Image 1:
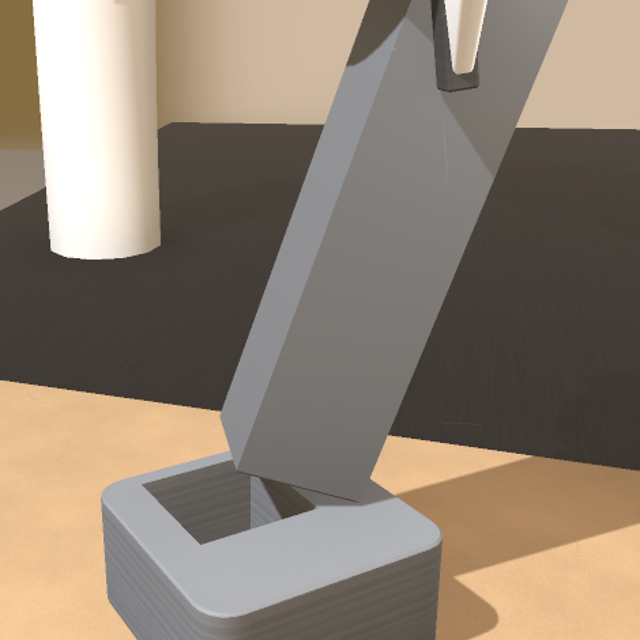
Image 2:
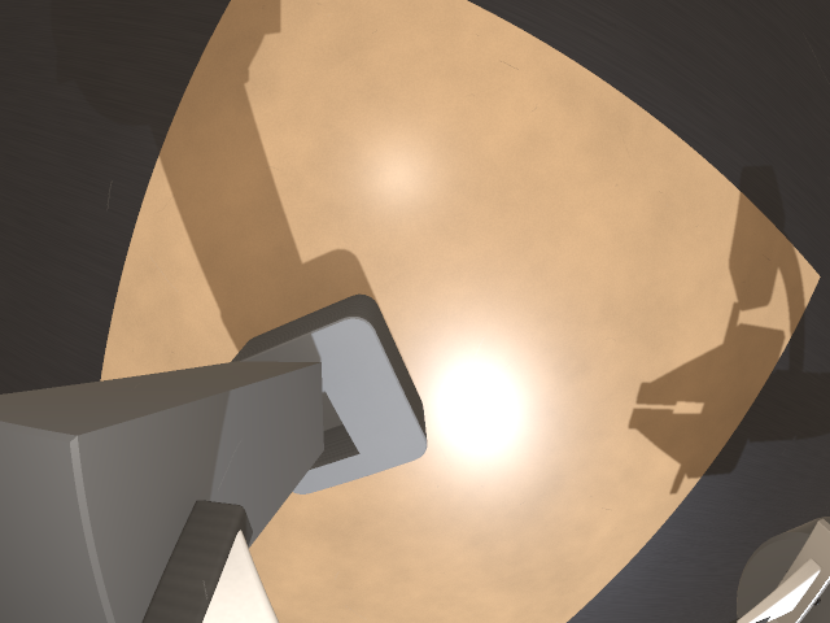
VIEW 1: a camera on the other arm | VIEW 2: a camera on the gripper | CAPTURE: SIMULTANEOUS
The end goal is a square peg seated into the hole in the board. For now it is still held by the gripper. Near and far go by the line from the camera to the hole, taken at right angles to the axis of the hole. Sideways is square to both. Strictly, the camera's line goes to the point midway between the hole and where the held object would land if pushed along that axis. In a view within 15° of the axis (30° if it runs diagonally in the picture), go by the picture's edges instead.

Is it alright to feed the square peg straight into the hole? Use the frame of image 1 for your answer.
Not yet. Swing the square peg's rear end 19 degrees left and 5 degrees to the near side, pivoting on its tip. Twist it 22 degrees counterclockwise, as seen from its rear end. Shift the square peg 15.8 mm left and 9.4 mm to the near side. Then guide it straight in.
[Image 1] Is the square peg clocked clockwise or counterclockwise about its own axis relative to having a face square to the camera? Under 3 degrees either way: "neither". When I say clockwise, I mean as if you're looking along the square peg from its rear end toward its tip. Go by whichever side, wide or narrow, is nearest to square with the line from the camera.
Counterclockwise
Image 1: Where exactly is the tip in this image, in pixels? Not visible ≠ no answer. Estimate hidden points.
[285, 459]
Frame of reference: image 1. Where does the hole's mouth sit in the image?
[227, 496]
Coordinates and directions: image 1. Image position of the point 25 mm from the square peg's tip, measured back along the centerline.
[317, 377]
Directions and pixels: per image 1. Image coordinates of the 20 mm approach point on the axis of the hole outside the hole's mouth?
[226, 428]
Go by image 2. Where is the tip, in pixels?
[280, 405]
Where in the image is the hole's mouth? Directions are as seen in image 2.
[304, 434]
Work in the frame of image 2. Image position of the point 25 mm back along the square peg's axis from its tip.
[259, 416]
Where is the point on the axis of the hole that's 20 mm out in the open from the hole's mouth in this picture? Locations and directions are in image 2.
[295, 462]
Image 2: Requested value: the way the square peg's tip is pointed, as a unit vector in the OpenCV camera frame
[-0.01, 0.05, 1.00]
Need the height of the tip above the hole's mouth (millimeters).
6.2 mm
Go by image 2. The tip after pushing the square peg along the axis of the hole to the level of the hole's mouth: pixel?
[283, 398]
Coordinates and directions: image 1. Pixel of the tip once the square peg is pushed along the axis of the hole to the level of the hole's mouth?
[285, 479]
